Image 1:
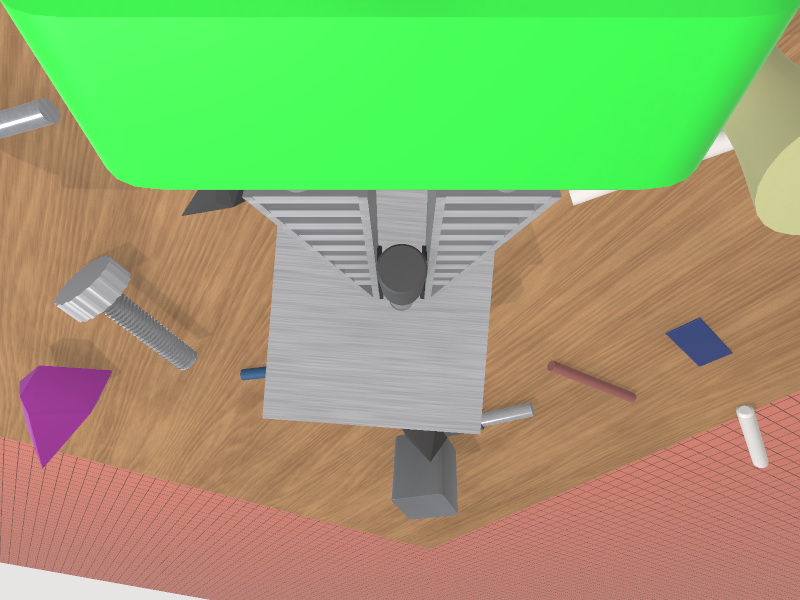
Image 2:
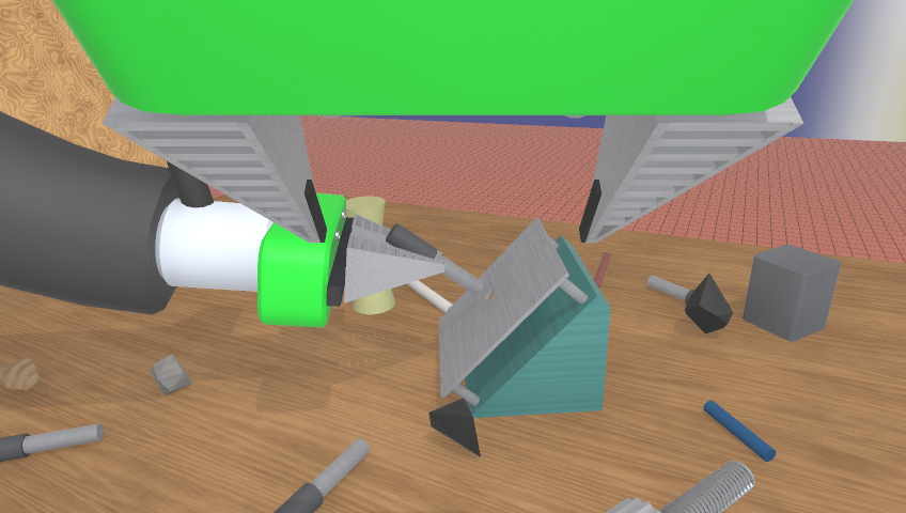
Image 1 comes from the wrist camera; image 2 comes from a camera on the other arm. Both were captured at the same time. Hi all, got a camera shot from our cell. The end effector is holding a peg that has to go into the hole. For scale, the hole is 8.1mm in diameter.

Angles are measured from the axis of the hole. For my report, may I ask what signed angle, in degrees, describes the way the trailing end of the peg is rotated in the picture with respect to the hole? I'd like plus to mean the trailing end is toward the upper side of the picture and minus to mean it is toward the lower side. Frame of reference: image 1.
+4.7°
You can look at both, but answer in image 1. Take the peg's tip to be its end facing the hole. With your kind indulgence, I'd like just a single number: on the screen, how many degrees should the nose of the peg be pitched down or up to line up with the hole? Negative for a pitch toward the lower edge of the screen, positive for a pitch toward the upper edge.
+4.7°
